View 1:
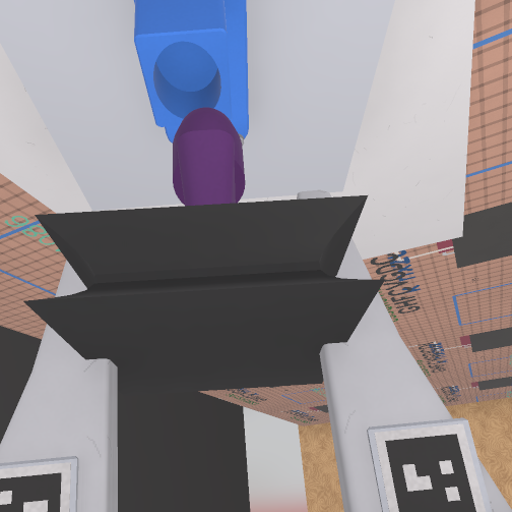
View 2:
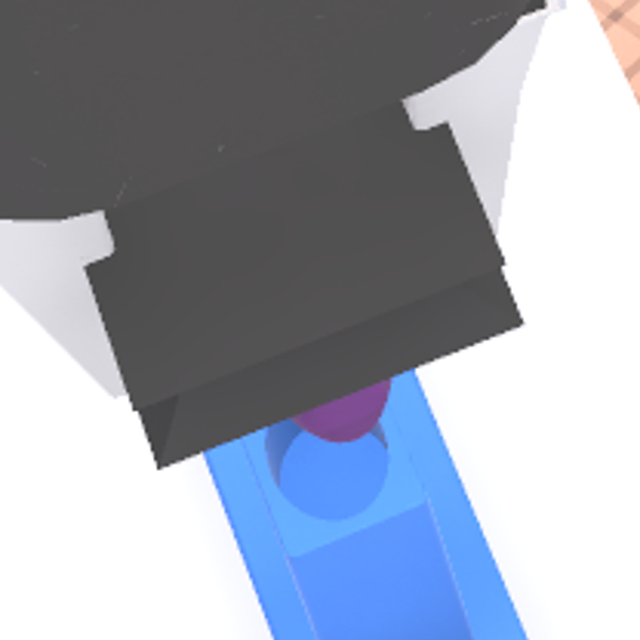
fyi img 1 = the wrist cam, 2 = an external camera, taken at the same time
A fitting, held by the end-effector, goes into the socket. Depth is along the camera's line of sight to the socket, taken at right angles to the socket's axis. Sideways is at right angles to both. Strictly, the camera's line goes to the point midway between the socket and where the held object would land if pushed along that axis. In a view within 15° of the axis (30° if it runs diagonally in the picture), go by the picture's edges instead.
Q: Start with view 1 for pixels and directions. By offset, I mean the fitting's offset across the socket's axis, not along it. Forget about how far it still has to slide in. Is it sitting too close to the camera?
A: No
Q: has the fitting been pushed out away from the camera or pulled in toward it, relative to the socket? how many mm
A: pushed out away from the camera, 1 mm
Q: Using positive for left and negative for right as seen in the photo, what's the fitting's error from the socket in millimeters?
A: -4 mm
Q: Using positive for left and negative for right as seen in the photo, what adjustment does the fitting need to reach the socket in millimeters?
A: +4 mm
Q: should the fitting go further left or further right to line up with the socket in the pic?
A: further left
